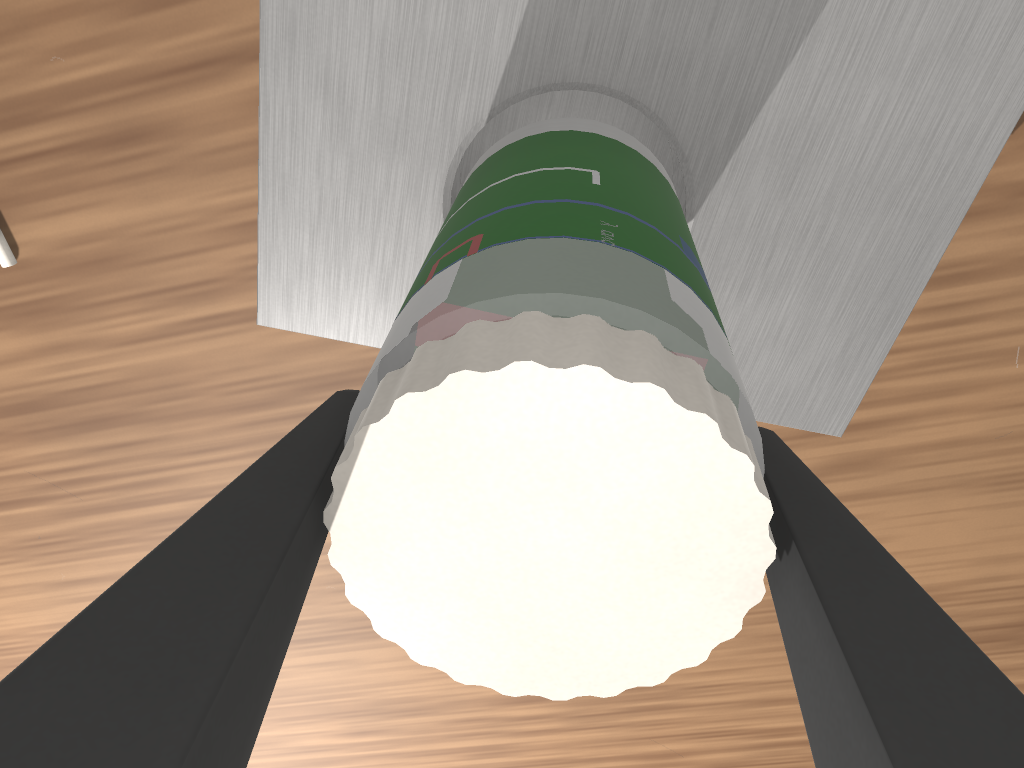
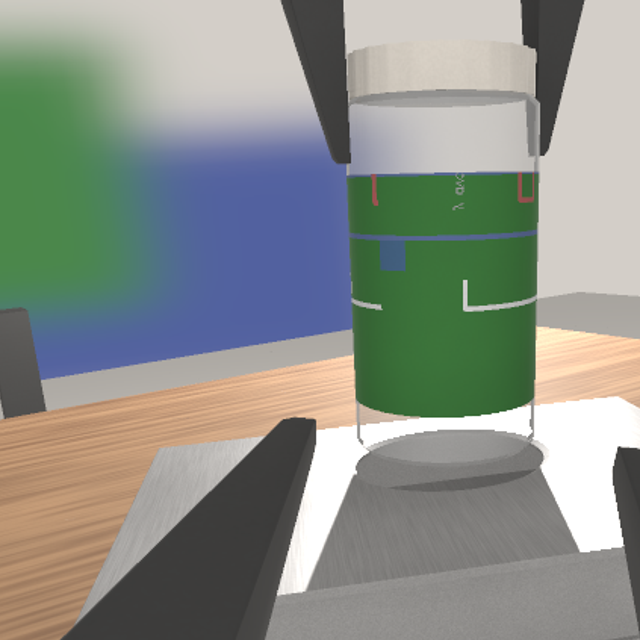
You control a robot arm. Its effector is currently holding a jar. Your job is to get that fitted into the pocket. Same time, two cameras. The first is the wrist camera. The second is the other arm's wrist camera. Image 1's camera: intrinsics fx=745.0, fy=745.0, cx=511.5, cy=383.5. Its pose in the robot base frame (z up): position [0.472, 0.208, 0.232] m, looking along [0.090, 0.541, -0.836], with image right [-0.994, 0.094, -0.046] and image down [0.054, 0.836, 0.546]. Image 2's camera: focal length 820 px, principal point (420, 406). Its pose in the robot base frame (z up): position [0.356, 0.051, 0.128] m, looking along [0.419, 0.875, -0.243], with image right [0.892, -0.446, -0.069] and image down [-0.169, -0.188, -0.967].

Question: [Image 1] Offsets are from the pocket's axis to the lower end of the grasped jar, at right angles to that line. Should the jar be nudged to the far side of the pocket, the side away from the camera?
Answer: No
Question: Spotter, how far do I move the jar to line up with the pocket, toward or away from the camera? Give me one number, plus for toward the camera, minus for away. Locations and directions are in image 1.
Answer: +3 mm
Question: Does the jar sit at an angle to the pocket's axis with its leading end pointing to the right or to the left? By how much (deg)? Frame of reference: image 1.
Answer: Right, 2°
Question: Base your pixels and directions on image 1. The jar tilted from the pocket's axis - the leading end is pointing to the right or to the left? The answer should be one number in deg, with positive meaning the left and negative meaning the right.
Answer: -2
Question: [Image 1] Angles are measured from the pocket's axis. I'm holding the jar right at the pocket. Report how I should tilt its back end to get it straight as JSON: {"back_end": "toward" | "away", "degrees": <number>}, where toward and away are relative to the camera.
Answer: {"back_end": "away", "degrees": 2}
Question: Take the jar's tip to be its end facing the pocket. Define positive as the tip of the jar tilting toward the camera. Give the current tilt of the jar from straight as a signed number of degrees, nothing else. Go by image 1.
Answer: -2
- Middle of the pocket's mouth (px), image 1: (567, 214)
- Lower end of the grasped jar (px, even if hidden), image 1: (566, 232)
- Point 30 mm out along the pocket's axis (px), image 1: (569, 262)
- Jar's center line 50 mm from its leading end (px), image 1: (560, 318)
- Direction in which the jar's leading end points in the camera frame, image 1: [0.09, -0.51, 0.85]
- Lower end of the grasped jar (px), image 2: (445, 439)
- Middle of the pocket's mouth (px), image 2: (449, 456)
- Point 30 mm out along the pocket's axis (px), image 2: (443, 365)
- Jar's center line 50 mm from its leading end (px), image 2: (443, 285)
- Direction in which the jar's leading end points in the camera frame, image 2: [0.02, 0.96, 0.26]
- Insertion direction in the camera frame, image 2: [0.07, 0.97, 0.24]
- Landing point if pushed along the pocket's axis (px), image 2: (446, 454)
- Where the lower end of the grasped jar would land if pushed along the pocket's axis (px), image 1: (566, 225)
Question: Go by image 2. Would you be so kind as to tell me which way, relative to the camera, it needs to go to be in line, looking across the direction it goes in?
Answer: Toward the camera
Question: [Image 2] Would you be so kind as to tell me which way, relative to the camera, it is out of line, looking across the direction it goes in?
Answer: Away from the camera
